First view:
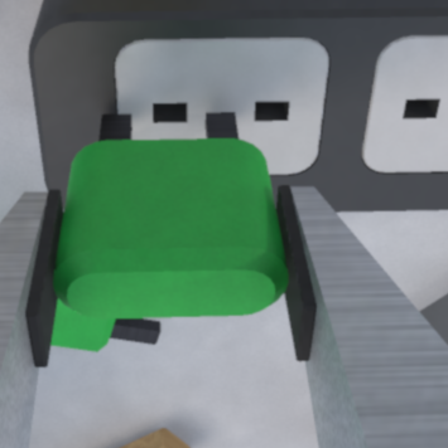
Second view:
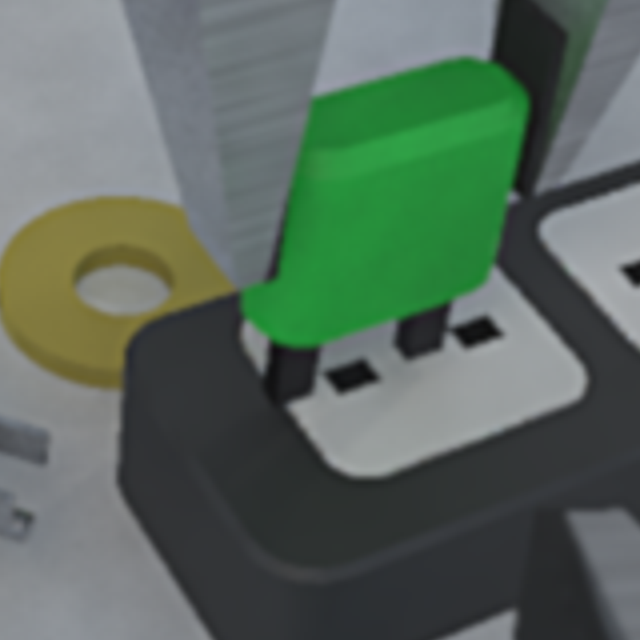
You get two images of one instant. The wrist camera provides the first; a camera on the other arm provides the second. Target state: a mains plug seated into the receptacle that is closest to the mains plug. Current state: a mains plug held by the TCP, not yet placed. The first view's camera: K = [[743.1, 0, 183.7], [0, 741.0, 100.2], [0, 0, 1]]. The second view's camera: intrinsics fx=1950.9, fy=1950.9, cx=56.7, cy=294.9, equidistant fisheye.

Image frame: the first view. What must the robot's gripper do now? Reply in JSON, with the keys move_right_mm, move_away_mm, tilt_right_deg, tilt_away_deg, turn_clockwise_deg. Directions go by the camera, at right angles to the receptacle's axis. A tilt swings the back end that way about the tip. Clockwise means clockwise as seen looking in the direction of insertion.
{"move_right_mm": 11.4, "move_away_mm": 0.1, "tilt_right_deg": 0, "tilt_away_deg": 0, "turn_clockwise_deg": 0}
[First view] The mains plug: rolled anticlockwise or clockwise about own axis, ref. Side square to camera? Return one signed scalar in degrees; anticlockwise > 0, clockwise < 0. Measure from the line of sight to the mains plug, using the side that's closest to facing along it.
0
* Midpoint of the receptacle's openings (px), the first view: [221, 112]
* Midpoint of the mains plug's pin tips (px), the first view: [168, 119]
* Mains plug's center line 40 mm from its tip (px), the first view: [170, 253]
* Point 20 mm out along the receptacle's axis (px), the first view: [228, 169]
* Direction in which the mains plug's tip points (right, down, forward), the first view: [-0.03, -0.55, 0.84]
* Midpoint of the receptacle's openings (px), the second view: [415, 353]
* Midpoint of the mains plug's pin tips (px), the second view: [353, 371]
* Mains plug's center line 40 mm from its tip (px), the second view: [390, 157]
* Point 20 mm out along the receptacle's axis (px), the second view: [435, 253]
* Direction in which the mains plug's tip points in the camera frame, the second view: [-0.02, 0.72, 0.69]
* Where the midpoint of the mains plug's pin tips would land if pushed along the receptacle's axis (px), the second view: [351, 379]
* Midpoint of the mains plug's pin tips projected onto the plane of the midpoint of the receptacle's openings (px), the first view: [168, 115]
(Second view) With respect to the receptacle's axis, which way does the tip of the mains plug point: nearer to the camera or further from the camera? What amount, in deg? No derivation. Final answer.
0°
